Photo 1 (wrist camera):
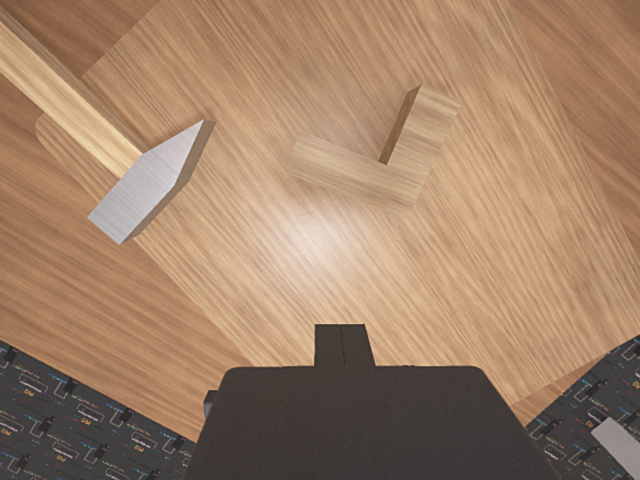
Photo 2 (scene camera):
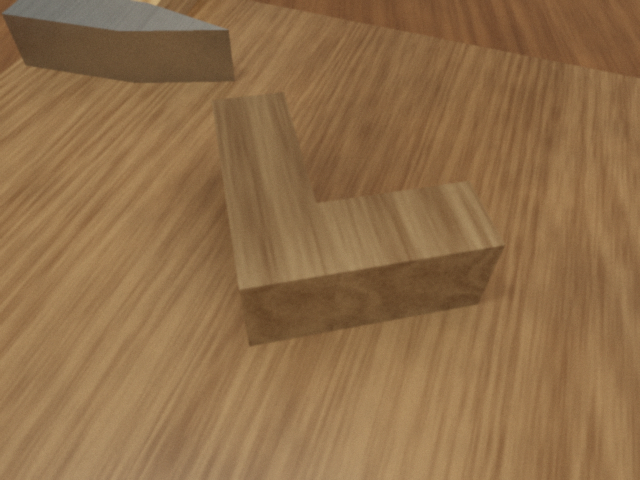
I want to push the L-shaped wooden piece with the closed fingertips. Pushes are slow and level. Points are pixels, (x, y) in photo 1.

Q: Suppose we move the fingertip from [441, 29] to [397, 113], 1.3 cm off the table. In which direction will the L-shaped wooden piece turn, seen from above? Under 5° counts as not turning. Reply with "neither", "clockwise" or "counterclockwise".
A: neither
